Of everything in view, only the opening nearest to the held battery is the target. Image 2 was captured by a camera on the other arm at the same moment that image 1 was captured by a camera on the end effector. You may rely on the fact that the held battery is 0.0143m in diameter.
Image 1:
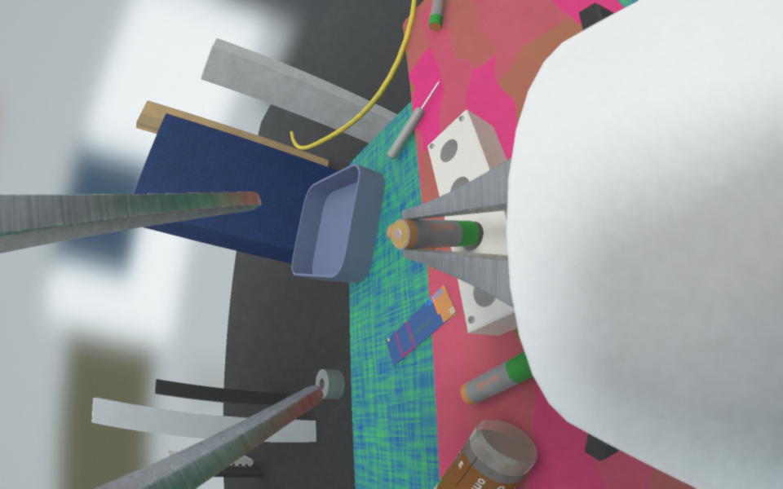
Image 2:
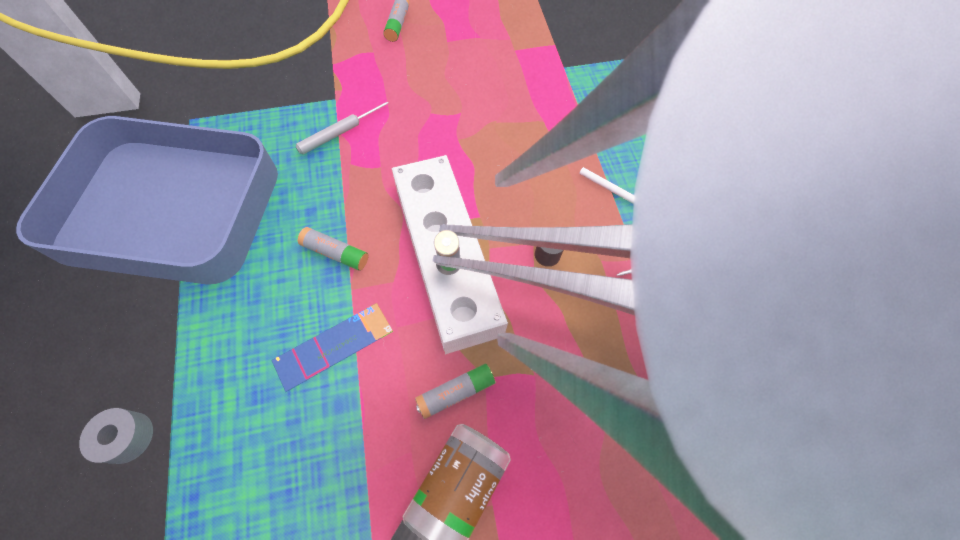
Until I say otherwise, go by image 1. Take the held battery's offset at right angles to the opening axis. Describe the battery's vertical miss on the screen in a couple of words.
Too far up

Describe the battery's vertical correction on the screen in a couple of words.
Move it down

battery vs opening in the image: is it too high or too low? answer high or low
high

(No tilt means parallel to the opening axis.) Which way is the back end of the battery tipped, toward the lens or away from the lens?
Toward the lens

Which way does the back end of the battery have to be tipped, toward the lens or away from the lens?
Away from the lens

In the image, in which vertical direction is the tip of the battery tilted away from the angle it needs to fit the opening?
Up

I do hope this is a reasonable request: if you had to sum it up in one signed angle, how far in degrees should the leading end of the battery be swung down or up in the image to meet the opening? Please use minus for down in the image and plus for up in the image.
-13°
